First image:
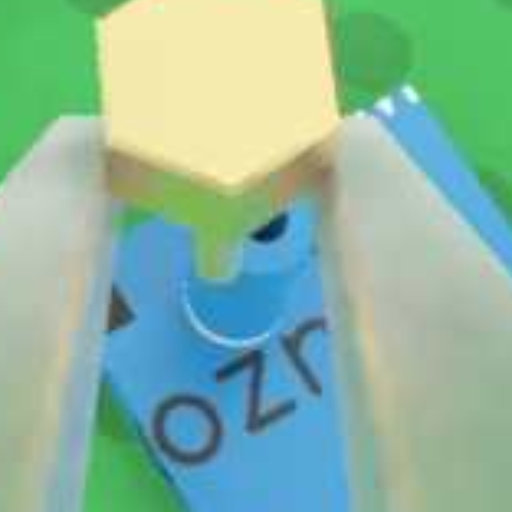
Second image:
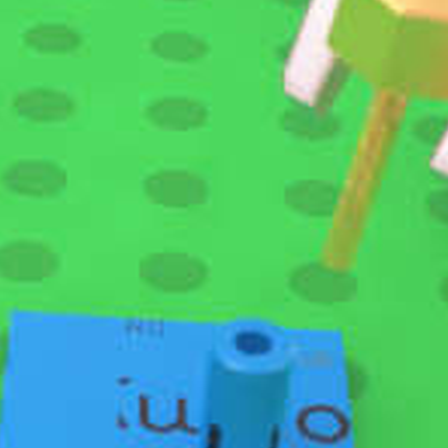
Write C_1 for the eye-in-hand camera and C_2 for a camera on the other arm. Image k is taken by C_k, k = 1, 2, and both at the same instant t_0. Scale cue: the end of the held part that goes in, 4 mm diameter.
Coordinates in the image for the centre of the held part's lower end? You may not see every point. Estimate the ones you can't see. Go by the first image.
(218, 262)
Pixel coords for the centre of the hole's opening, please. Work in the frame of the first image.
(263, 219)
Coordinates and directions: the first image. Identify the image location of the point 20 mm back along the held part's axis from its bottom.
(218, 174)
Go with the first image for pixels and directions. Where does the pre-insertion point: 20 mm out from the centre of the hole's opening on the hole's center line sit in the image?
(297, 122)
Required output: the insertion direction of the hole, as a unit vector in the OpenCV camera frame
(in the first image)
[-0.12, 0.41, 0.90]
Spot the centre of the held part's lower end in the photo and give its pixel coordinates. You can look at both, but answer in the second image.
(336, 261)
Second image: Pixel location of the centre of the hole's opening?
(252, 343)
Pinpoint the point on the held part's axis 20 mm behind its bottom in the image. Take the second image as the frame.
(383, 122)
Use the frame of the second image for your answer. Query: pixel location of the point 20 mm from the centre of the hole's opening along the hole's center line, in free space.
(271, 205)
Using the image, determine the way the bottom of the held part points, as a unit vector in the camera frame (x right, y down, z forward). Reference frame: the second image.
[-0.17, 0.75, 0.64]
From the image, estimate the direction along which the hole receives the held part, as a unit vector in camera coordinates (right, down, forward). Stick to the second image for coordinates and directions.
[-0.04, 0.78, 0.62]
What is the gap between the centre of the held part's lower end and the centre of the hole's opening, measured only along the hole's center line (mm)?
9.7
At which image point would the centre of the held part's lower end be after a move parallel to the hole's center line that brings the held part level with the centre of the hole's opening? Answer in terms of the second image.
(326, 325)
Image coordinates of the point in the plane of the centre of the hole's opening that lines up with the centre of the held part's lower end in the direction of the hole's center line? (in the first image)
(205, 303)
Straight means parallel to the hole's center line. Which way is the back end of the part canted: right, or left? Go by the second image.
It's canted right.
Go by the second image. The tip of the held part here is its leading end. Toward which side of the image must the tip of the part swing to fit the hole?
Right
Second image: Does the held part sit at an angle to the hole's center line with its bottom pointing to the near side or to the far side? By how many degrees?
0 deg
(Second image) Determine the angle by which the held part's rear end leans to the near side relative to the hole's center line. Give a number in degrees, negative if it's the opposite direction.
0
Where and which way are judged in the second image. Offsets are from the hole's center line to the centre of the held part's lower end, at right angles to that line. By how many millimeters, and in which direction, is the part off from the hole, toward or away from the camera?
5.7 mm away from the camera
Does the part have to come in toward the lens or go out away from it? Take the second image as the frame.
in
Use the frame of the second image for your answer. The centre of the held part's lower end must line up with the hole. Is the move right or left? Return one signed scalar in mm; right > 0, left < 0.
-8.5
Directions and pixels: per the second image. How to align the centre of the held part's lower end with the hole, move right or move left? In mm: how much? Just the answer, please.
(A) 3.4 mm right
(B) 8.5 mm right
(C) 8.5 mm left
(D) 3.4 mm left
C
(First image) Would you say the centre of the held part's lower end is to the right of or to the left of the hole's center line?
left
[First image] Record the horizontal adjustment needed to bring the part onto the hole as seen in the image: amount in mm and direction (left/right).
2.5 mm right
